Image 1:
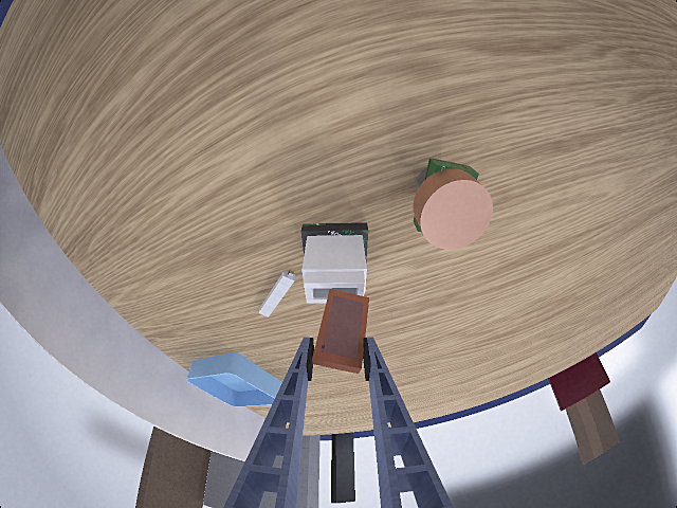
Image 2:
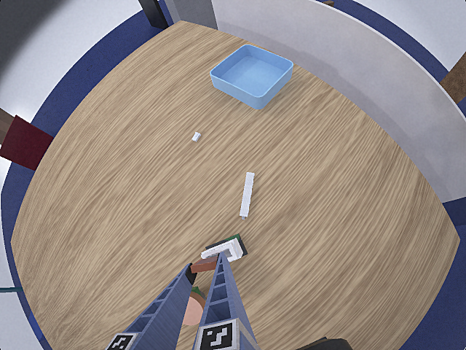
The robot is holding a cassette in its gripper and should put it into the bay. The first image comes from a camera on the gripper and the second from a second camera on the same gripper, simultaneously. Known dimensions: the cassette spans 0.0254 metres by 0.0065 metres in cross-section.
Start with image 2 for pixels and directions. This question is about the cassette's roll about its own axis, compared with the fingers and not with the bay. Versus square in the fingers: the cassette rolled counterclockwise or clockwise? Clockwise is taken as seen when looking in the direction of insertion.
clockwise

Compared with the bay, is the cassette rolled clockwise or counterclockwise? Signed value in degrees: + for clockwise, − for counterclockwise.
10.5

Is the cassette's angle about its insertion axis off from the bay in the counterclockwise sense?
No.

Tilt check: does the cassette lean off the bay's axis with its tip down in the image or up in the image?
down

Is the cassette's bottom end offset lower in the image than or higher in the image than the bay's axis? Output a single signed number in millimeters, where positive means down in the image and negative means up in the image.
3.8

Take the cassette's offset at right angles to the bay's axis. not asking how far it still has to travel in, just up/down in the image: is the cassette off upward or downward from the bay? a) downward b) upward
a

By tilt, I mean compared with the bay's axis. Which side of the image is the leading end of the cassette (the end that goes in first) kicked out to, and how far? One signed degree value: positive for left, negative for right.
8.3°

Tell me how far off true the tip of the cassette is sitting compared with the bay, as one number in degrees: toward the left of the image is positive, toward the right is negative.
8.3°
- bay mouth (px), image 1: [334, 293]
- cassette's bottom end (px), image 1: [348, 296]
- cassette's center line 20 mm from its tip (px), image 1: [344, 321]
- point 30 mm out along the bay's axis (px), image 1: [334, 332]
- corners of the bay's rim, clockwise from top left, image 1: [312, 289], [356, 288], [356, 298], [313, 298]
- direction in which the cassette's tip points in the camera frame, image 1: [0.16, -0.61, 0.77]
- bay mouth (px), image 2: [218, 256]
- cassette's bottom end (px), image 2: [211, 260]
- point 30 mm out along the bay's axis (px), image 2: [212, 262]
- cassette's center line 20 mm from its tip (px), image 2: [209, 262]
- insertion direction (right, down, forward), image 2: [0.12, 0.27, 0.95]
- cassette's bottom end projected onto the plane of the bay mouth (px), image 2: [211, 259]
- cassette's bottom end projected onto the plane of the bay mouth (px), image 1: [348, 293]

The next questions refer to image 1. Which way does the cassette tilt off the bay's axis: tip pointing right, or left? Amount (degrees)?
9.2° right

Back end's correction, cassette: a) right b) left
a
